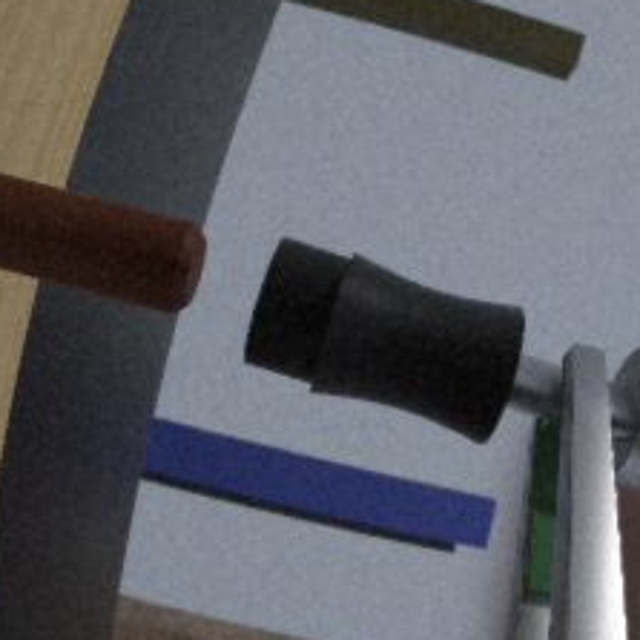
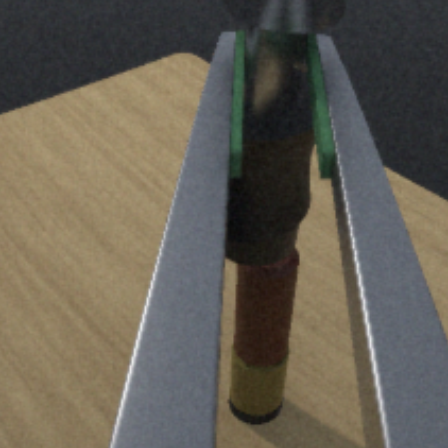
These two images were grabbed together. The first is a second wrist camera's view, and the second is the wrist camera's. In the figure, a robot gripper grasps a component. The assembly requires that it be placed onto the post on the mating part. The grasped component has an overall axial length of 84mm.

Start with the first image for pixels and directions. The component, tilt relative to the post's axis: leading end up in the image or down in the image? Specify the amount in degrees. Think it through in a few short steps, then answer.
Leading end at [263, 299]
50 mm back along its center line: [554, 392]
If it were straight, that would be at [560, 375]
The difference has a component of 17.7 px down in the image
At about 6.04 px/mm, that's 17.7 / 6.04 = 2.9 mm
Its rear end leans asin(2.9 / 50) = 3° that way, so its leading end points up in the image
=> 3° up
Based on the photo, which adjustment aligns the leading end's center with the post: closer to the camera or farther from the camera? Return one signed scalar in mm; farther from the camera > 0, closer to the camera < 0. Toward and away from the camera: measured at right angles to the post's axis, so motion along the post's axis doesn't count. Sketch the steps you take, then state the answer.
The first image: leading end at [263, 299], post at [195, 271]
The second image: leading end at [252, 234], post at [269, 251]
Let g be the gap along the axis, d the offset away from the first image's camera, and s the offset downward in the first image
s ≈ 1.6 mm
In the first image it looks 11.7 mm out along the axis: 0.98 g + 0.19 d = 11.7
In the second image it looks -4.3 mm across the axis (right is positive): 0.64 d + 0.77 s = -4.3
Solving: g = 13.6 mm, d = -8.6 mm
=> 8.6
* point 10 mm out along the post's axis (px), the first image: [251, 286]
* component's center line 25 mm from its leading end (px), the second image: [262, 155]
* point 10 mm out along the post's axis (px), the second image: [271, 224]
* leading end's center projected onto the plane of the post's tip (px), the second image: [249, 271]
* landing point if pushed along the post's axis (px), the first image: [184, 278]
